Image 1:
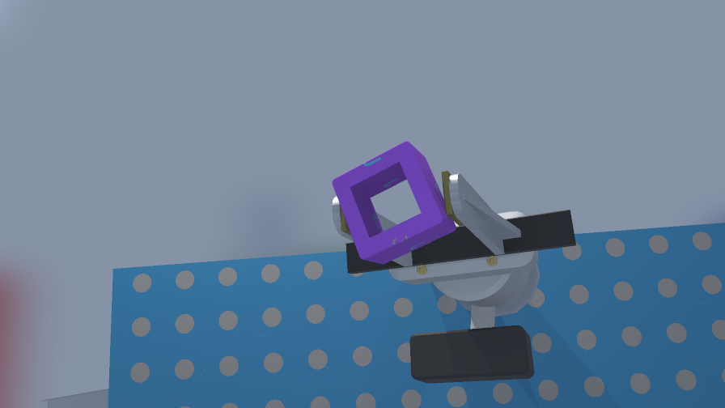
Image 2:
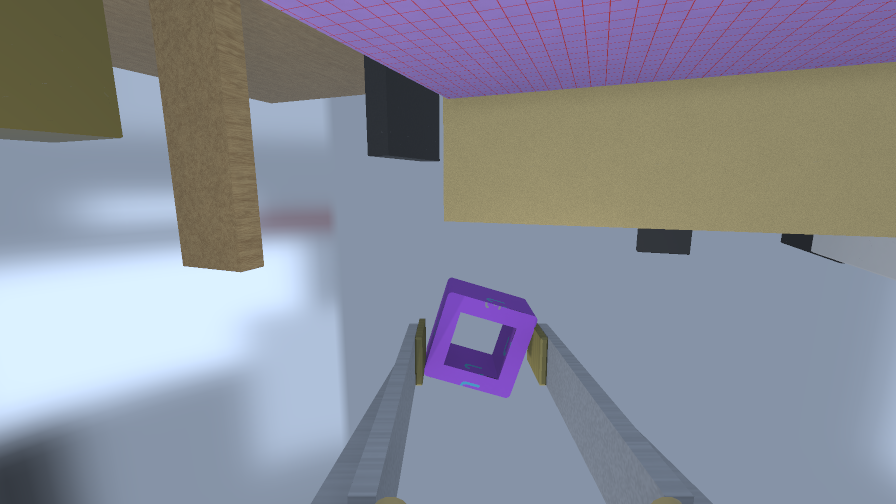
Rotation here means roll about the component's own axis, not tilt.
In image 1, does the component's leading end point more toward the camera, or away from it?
Toward
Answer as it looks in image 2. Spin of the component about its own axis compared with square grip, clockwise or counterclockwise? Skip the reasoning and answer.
Clockwise
